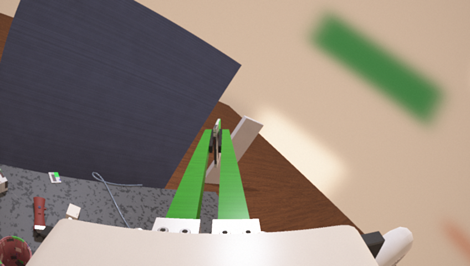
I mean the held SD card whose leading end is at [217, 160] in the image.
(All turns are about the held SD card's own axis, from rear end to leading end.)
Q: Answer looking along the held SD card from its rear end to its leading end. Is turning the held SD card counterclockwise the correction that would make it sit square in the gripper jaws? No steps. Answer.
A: yes
